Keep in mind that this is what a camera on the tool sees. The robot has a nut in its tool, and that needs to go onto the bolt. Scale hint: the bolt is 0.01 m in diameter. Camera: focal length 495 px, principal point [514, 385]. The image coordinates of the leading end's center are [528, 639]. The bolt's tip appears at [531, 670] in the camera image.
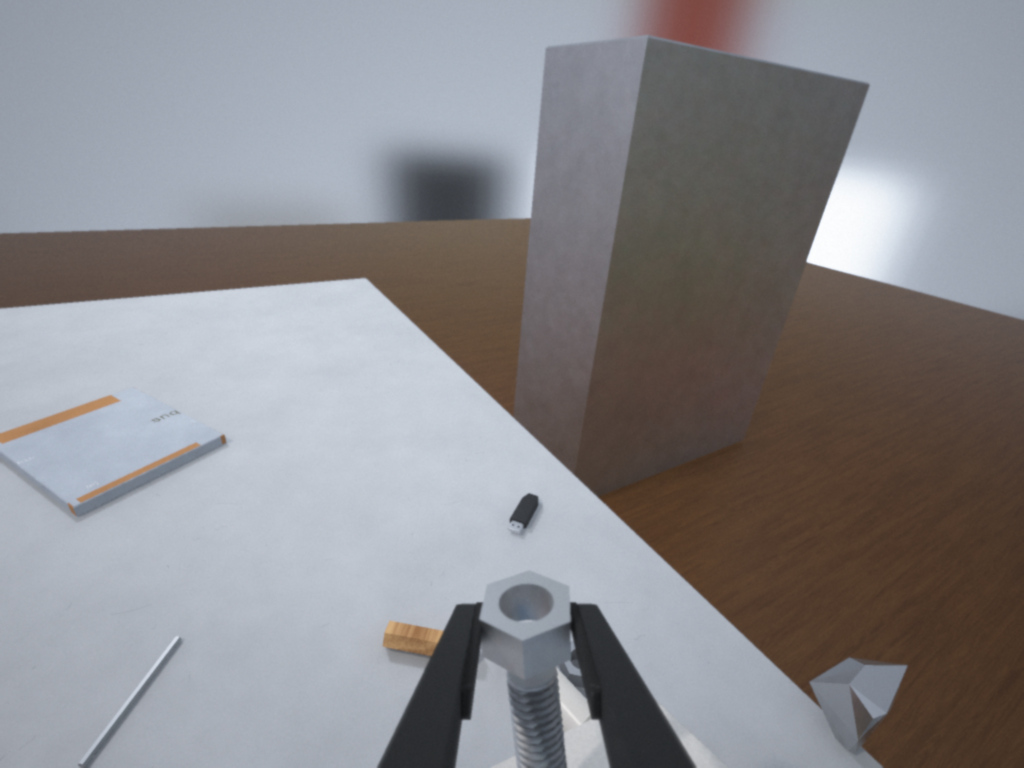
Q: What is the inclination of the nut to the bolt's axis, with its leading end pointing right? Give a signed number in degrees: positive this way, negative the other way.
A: -3

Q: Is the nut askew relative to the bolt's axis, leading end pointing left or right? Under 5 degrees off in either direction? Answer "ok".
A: ok

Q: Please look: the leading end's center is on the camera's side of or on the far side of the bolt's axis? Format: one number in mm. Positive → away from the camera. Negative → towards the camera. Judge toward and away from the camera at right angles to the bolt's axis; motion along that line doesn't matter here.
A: 0

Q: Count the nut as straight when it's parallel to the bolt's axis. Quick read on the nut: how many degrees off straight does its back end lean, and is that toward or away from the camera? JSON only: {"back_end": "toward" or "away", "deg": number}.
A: {"back_end": "toward", "deg": 11}

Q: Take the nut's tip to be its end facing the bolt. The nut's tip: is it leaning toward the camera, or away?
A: away
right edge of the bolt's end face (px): [556, 667]
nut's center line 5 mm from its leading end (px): [526, 617]
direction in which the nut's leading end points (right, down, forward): [0.05, 0.96, 0.28]
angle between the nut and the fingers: 74 degrees
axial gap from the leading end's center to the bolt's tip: 6 mm
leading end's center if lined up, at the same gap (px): [527, 639]
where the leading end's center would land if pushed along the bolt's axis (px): [531, 670]
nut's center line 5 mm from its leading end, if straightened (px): [525, 614]
